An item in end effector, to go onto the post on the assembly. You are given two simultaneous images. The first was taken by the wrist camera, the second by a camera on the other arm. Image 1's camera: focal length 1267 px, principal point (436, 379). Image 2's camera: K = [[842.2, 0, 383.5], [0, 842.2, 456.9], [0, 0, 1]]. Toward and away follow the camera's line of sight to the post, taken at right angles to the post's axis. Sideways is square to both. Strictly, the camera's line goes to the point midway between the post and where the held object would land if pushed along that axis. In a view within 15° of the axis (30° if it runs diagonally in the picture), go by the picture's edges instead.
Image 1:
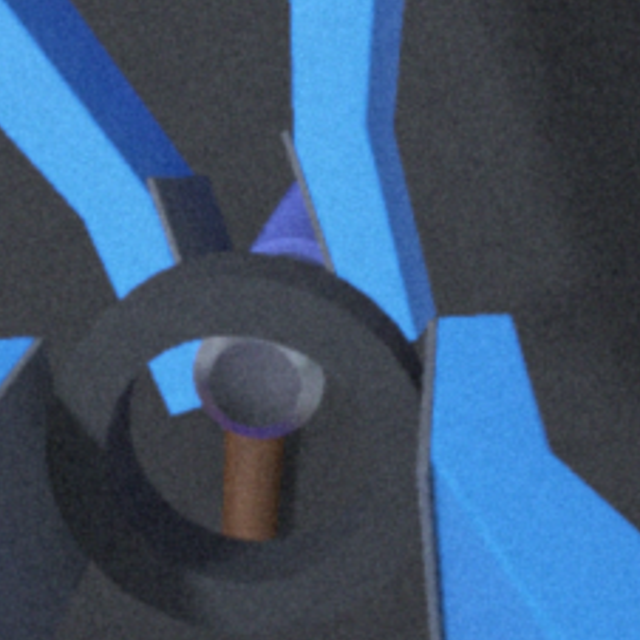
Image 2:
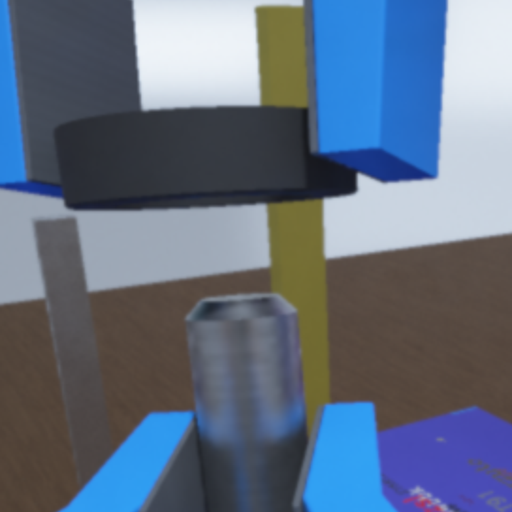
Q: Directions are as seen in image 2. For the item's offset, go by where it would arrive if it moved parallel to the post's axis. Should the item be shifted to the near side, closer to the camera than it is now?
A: Yes
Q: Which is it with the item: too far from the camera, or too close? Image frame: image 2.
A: Too far from the camera, 1 mm.
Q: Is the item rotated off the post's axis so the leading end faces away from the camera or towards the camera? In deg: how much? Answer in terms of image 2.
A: Away, 0.1°
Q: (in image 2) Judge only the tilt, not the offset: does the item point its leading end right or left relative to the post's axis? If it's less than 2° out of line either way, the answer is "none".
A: none
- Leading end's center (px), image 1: (255, 427)
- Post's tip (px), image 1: (254, 385)
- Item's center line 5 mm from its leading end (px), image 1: (245, 450)
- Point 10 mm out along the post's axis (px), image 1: (236, 424)
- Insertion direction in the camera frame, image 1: [0.03, -0.35, 0.94]
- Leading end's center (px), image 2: (216, 201)
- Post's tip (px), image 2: (239, 297)
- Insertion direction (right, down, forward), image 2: [0.06, 0.96, 0.26]
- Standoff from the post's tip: 0.011 m
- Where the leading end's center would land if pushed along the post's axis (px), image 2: (226, 297)
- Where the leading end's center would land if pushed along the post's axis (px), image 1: (273, 384)
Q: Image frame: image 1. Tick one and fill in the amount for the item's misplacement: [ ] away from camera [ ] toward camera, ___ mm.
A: Toward camera, 1 mm
